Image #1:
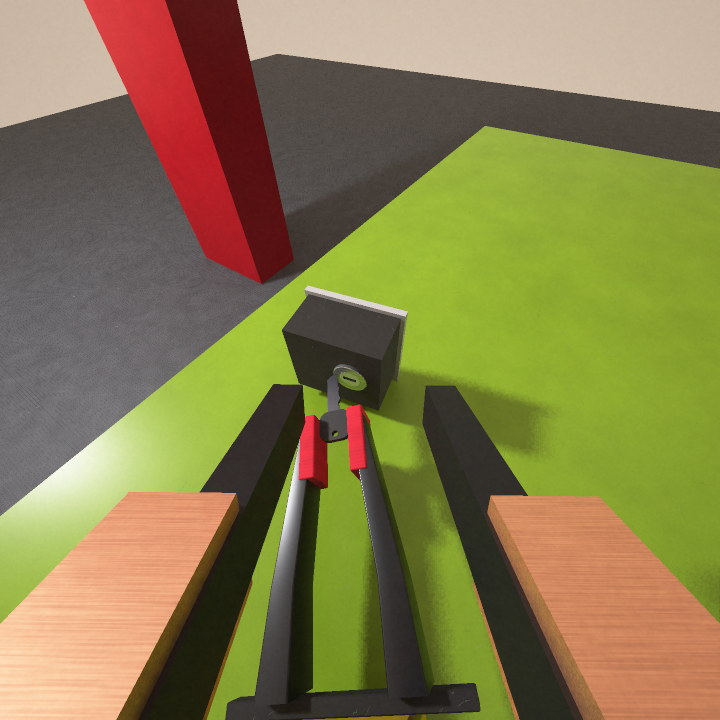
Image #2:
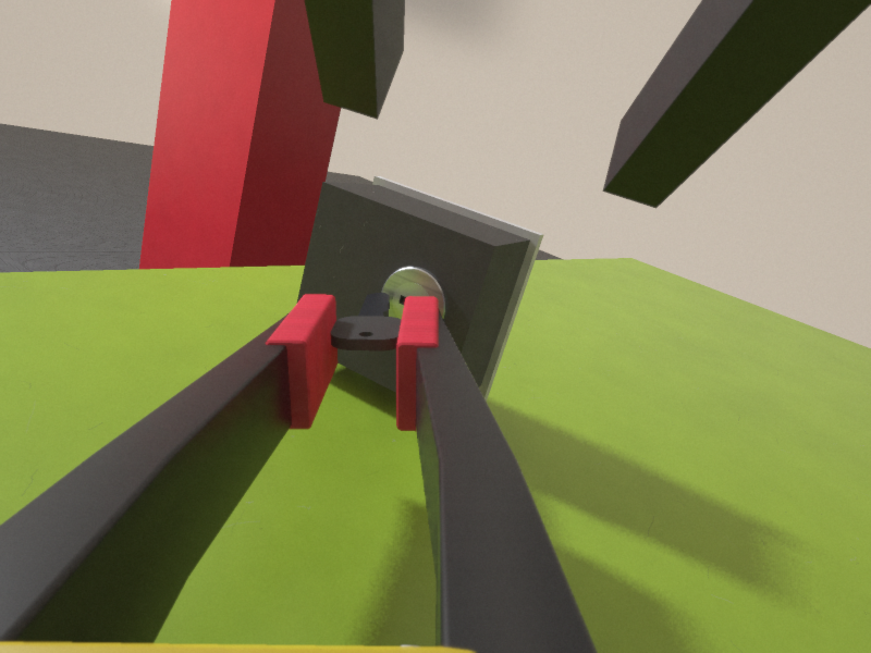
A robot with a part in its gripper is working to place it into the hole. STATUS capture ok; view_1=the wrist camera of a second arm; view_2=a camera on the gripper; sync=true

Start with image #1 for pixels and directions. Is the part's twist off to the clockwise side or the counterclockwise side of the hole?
counterclockwise

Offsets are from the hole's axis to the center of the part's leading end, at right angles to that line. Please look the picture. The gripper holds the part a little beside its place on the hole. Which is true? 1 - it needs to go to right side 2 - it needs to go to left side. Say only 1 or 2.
1

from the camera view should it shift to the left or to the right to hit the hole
to the right

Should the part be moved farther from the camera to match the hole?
No

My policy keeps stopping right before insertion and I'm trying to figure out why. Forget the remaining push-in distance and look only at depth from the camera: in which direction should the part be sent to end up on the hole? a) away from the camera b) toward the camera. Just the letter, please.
b

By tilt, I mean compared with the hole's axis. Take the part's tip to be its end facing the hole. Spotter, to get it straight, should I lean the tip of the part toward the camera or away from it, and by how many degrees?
Toward the camera, 10°

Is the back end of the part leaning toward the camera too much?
Yes

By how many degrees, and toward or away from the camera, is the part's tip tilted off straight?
10 degrees, away from the camera.

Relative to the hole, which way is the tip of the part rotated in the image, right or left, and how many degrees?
Left, 25 degrees

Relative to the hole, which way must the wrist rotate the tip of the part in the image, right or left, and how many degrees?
Right, 25 degrees
